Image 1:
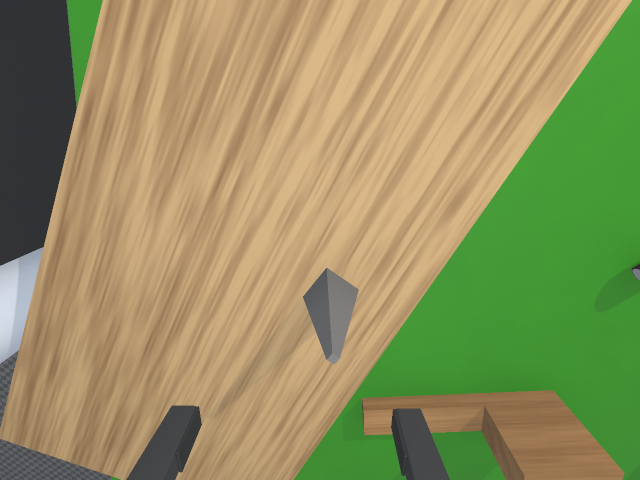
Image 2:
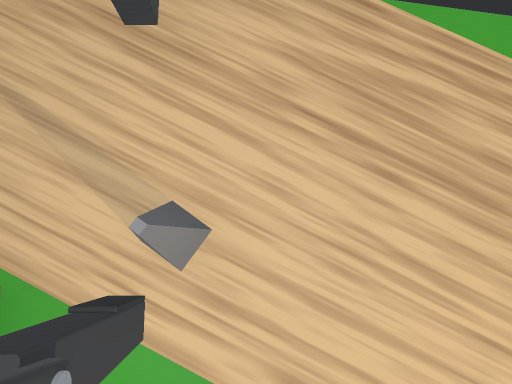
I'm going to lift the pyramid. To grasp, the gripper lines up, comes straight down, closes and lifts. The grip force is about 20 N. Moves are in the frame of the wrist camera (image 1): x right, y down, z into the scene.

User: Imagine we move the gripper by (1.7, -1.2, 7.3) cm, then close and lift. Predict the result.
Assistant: It's held firmly, and lifts cleanly.

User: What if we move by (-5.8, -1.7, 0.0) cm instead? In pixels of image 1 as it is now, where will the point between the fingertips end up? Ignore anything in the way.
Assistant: (145, 373)

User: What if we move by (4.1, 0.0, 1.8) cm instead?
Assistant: (390, 393)

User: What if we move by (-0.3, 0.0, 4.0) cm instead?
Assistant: (295, 373)
